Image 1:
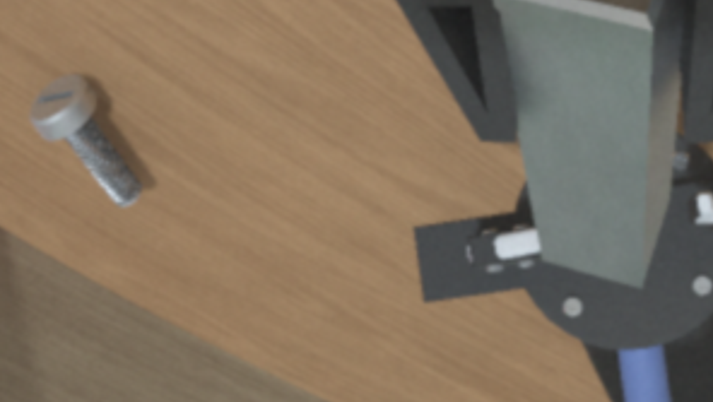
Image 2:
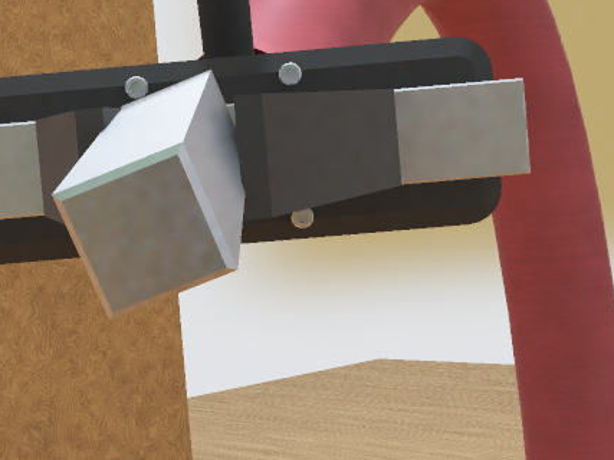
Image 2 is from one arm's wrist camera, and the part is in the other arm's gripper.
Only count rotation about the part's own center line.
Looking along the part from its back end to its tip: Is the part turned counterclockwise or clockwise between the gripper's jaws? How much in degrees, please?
clockwise, 17°
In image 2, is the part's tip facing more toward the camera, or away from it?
toward
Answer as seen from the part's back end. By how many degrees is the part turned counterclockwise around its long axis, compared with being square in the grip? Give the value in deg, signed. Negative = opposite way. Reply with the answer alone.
-17
